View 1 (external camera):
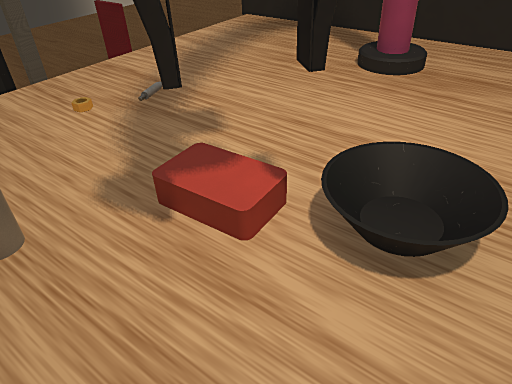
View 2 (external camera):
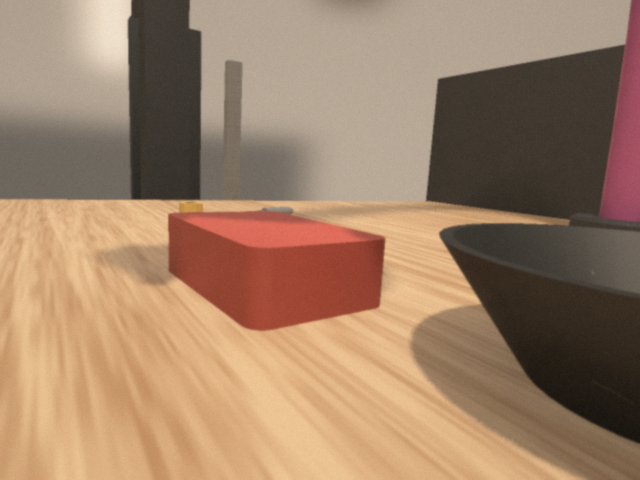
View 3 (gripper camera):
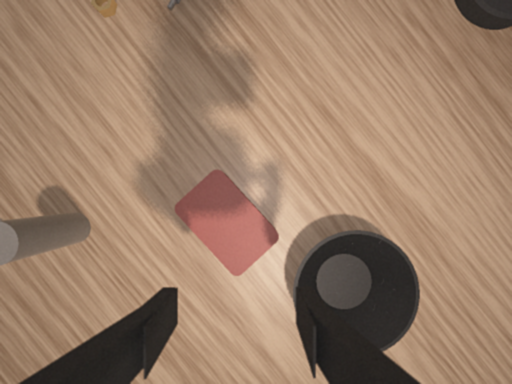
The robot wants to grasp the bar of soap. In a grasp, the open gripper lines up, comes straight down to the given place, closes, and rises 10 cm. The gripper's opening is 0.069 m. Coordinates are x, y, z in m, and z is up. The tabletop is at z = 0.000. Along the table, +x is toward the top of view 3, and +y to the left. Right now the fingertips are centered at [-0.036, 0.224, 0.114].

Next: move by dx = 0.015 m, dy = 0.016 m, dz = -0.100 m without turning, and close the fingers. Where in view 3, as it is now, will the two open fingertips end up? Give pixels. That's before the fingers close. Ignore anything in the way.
[192, 244] and [261, 243]

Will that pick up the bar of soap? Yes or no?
No

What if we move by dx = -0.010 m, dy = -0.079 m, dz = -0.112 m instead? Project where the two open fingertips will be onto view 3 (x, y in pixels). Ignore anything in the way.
[287, 265] and [353, 265]

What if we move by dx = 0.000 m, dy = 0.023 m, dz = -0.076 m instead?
[178, 267] and [256, 266]

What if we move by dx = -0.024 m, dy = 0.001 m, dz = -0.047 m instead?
[195, 309] and [284, 309]

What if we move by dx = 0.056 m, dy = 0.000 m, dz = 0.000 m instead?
[178, 210] and [295, 209]

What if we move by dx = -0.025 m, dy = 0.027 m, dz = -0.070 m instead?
[171, 297] and [251, 297]

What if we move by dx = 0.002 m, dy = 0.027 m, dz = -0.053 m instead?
[165, 273] and [251, 272]

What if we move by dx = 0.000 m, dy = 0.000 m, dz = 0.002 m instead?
[177, 306] and [296, 306]

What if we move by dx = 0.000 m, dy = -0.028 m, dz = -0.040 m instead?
[232, 281] and [323, 280]
